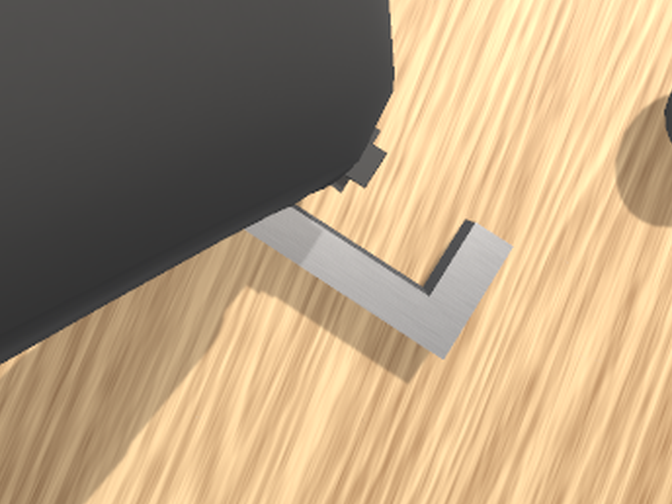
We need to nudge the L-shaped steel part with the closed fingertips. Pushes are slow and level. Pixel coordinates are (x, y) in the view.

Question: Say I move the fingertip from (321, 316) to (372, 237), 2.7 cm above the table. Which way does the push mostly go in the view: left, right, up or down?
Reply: up

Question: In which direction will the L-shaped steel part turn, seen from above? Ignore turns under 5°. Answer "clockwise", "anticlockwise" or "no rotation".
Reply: clockwise
